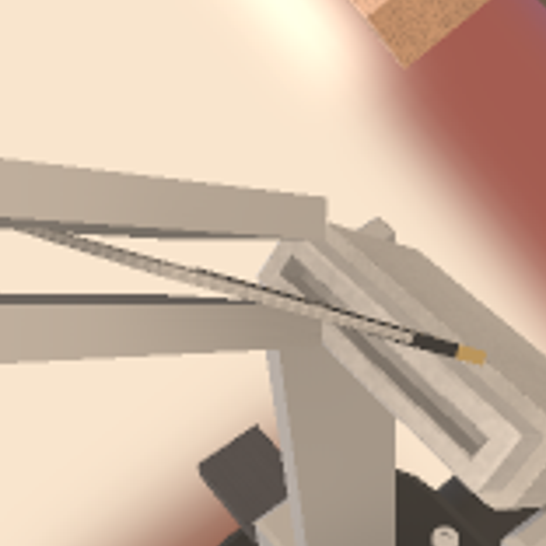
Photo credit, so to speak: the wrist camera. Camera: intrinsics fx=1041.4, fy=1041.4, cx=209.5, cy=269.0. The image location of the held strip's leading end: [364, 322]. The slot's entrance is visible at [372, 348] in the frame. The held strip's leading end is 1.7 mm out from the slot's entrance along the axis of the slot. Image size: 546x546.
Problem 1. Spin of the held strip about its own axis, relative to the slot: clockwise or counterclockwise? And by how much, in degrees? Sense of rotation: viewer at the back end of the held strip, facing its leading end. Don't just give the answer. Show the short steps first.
Across its leading end, its midline runs from [362, 329] to [366, 316]
Matched to the slot, that would run from [361, 327] to [368, 317]
So it's rolled about 23° counterclockwise
So: counterclockwise, 23 deg

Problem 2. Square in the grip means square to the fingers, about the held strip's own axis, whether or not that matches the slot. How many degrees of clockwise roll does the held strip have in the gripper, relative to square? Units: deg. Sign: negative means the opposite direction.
10

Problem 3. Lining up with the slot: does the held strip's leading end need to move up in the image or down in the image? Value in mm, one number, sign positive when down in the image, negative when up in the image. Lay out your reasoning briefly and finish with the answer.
Leading end at [364, 322], slot at [372, 348]
Gap along the axis ≈ 1.7 mm
Pushed straight in, it lands at [374, 324]
Its miss has a component of 23.4 px up in the image
Scale that way ≈ 11.03 px/mm
Offset = 23.4 / 11.03 = 2.1 mm
So: 2.1

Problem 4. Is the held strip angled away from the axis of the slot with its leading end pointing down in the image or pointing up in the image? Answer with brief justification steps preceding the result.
Leading end at [364, 322]
30 mm back along its center line: [102, 250]
If it were straight, that would be at [128, 278]
The difference has a component of 24.0 px up in the image
At about 14.47 px/mm, that's 24.0 / 14.47 = 1.7 mm
Its back end leans asin(1.7 / 30) = 3° that way, so its leading end points down in the image
So: down

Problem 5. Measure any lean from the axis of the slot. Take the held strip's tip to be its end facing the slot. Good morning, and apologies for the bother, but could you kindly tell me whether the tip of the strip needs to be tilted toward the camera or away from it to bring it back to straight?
Away

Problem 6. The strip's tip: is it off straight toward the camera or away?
Toward, by 6°.

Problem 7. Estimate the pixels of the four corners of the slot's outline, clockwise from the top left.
[289, 255], [485, 437], [470, 457], [277, 272]

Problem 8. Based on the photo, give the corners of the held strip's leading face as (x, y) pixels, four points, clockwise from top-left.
[268, 287], [487, 352], [483, 365], [265, 298]

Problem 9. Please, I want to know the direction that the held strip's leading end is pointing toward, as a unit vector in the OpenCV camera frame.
[0.71, 0.20, 0.67]
